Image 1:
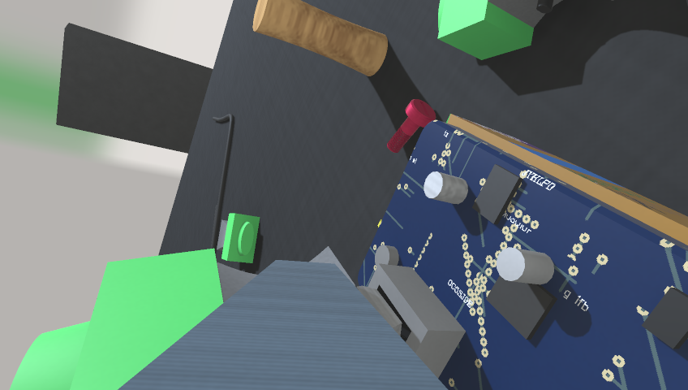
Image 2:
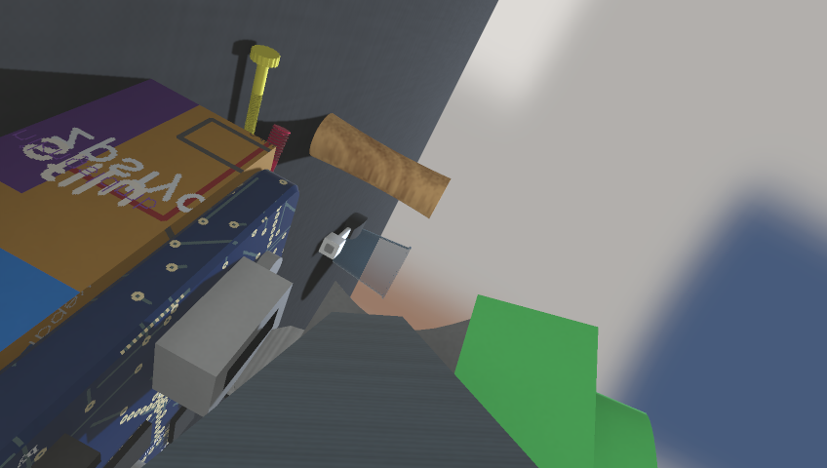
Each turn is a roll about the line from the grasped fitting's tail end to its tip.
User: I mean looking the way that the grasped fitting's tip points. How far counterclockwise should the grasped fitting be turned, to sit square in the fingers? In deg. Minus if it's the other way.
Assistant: -10
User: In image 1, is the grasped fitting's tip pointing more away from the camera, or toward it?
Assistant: away
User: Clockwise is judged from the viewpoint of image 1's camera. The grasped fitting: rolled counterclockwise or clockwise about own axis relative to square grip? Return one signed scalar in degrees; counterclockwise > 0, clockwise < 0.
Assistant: 10
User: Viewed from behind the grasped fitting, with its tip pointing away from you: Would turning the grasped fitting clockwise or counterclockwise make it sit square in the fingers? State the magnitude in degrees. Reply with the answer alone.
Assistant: clockwise, 10°
